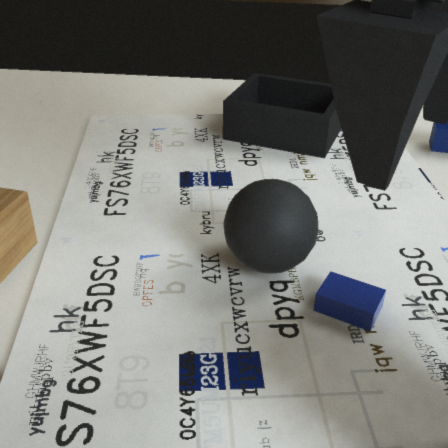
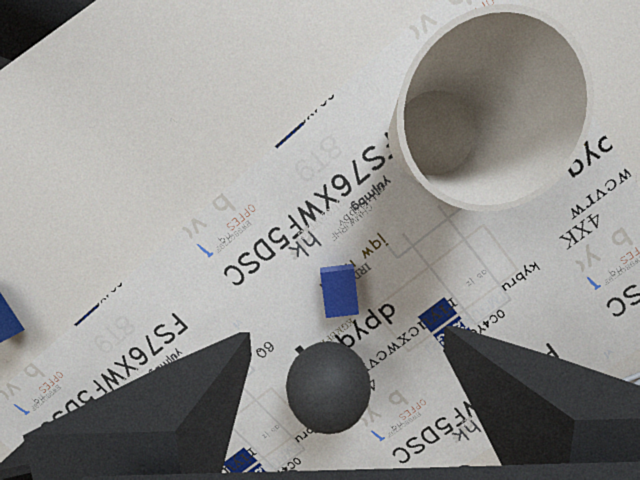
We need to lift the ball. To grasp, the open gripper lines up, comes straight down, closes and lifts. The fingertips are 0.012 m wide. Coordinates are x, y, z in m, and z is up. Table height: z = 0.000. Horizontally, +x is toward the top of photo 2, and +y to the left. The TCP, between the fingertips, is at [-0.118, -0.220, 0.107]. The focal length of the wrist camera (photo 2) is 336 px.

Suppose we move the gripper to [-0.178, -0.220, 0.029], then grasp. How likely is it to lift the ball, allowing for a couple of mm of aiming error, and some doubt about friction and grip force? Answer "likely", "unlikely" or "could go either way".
likely

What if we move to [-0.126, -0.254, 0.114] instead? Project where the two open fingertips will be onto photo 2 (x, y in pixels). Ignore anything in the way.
[330, 371] and [531, 366]

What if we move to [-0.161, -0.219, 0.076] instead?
[263, 389] and [415, 385]

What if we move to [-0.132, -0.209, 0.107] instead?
[228, 373] and [417, 368]

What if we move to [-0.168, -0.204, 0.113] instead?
[218, 455] and [405, 450]

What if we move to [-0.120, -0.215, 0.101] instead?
[243, 343] and [428, 338]

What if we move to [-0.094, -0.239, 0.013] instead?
[304, 244] and [424, 241]

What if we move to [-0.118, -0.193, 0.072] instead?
[213, 311] and [369, 307]

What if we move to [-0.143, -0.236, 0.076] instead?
[294, 358] and [449, 354]
